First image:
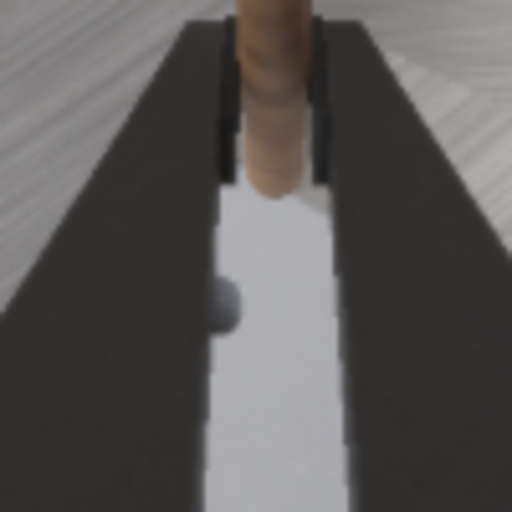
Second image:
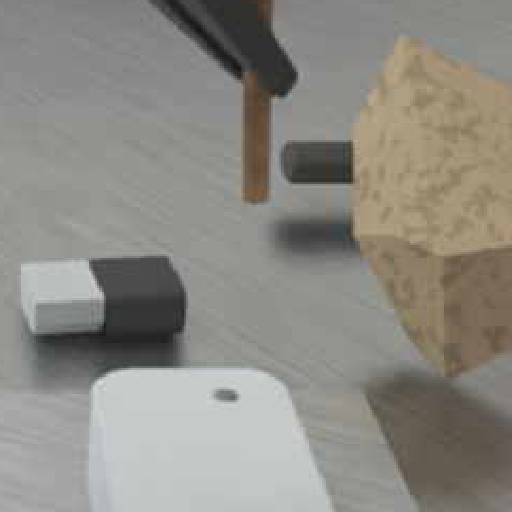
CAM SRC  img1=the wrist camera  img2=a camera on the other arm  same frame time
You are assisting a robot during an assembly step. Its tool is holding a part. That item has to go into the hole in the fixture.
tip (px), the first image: [274, 166]
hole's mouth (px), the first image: [217, 304]
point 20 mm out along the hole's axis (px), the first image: [228, 240]
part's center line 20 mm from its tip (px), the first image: [274, 90]
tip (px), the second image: [255, 200]
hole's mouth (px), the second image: [226, 395]
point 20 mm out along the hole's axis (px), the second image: [237, 302]
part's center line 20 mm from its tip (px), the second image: [257, 88]
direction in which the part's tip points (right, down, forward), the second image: [0.07, 0.83, 0.56]
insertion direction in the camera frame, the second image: [-0.02, 0.81, 0.59]
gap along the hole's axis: 41.3 mm
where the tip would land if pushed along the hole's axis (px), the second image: [231, 401]
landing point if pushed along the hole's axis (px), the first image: [243, 312]
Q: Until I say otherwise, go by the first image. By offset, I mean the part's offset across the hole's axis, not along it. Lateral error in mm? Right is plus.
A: 2.6 mm
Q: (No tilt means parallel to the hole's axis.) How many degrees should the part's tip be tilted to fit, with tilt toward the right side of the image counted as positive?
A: -4°
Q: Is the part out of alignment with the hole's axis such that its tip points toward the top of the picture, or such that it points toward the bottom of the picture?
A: up
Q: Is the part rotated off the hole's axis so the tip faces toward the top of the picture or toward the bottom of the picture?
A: up
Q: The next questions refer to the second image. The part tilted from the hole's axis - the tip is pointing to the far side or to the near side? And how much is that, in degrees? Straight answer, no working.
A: 1° to the near side
